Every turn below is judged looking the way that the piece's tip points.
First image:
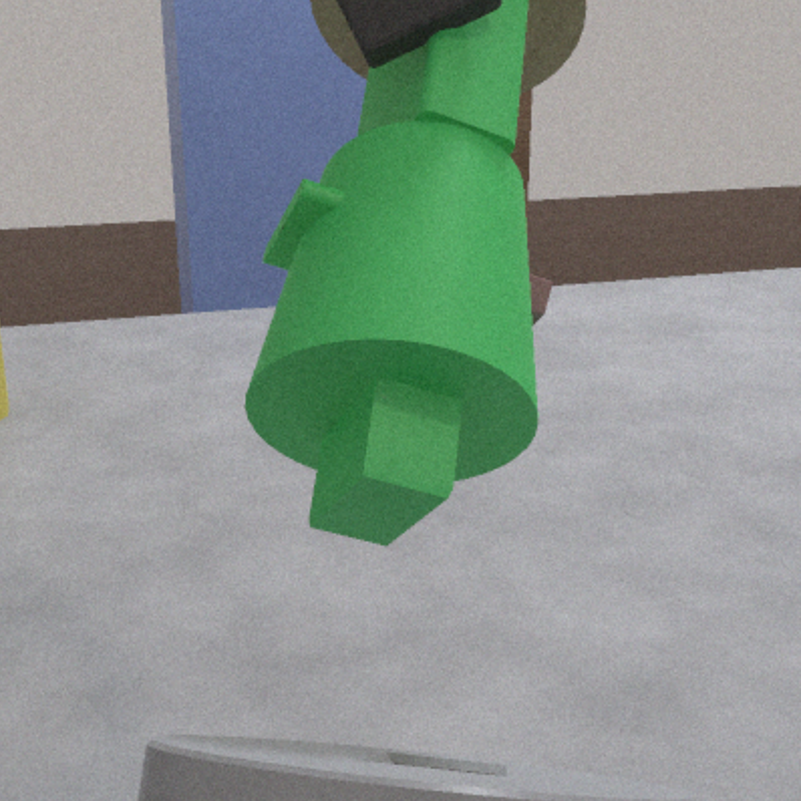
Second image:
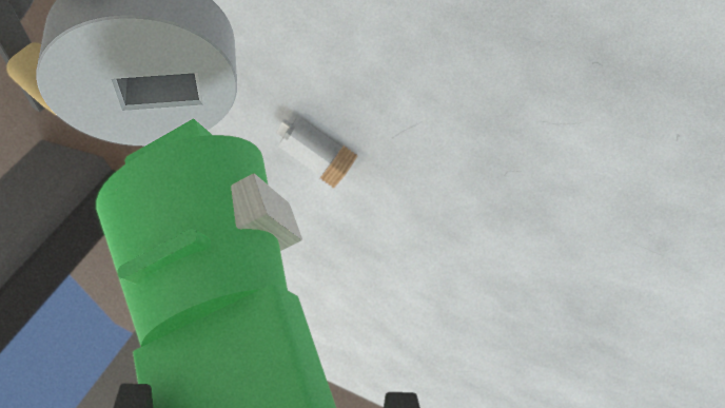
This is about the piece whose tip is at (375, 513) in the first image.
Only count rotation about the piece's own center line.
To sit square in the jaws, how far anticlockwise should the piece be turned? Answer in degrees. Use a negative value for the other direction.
-27
